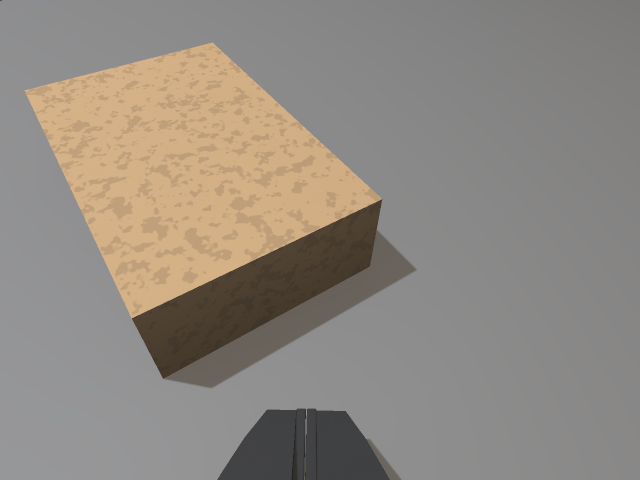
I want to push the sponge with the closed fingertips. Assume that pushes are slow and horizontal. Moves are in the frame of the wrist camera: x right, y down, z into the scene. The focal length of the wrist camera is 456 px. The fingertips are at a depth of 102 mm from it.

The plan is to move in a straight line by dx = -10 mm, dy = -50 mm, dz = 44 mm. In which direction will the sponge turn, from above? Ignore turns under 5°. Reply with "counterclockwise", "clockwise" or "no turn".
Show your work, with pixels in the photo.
The push goes from [305, 437] to [279, 222].
In the photo, it goes mostly up.
The center of mass is at [192, 176]. Projected to the push's height, it's at [196, 193].
The push's line passes right of the center of mass.
Pushing up, right of the center of mass, turns it counterclockwise.
Answer: counterclockwise

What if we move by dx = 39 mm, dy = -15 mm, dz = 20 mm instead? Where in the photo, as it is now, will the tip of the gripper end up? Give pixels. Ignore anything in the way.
[452, 348]
